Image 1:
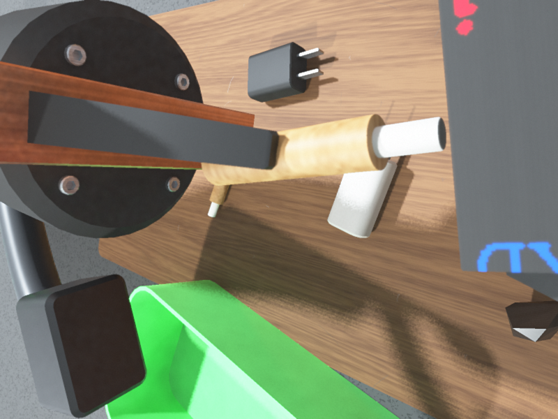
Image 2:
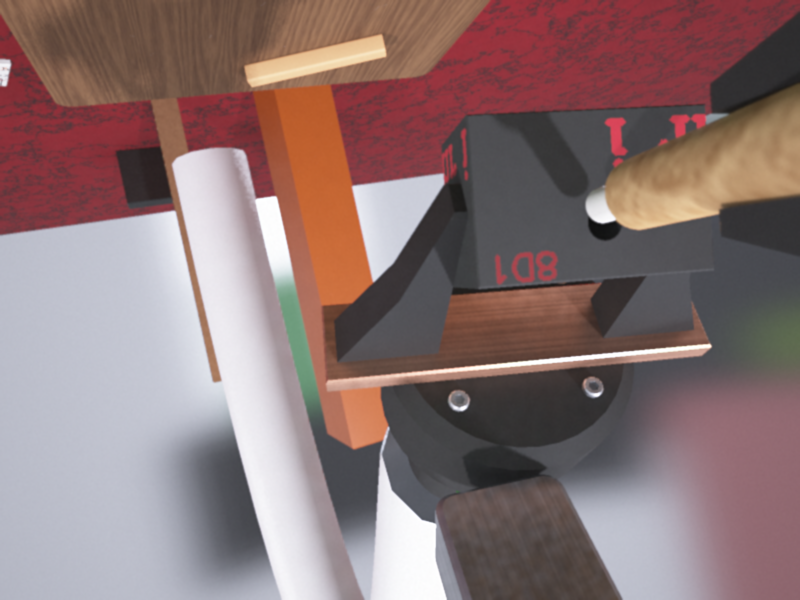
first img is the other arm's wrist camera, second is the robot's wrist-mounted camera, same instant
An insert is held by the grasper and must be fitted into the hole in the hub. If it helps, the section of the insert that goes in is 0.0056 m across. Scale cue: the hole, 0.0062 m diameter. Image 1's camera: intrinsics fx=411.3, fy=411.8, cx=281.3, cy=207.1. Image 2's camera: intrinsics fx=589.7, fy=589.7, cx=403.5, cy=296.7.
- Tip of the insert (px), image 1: (442, 133)
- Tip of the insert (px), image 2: (601, 205)

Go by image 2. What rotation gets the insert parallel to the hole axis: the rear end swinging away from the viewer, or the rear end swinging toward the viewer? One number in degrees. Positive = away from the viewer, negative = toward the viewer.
-2

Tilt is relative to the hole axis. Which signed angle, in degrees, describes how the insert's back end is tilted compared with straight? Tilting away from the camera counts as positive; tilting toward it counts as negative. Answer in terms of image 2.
+2°

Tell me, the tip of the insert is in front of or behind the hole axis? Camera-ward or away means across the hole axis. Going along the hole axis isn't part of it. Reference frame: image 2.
In front
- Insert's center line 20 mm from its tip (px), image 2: (675, 181)
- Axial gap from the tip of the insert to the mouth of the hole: 3.8 mm
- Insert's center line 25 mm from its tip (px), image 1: (314, 151)
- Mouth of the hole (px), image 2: (605, 222)
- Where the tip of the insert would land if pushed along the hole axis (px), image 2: (591, 208)
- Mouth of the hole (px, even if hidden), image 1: (461, 113)
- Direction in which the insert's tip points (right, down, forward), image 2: [-0.14, 0.00, 0.99]

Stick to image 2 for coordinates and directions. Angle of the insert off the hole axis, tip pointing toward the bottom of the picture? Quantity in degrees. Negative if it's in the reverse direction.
1

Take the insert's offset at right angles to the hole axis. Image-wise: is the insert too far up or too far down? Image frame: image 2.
Too far up

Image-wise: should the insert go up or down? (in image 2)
Down
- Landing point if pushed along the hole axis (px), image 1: (466, 129)
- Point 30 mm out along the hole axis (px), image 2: (719, 198)
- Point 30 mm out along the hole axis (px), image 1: (299, 143)
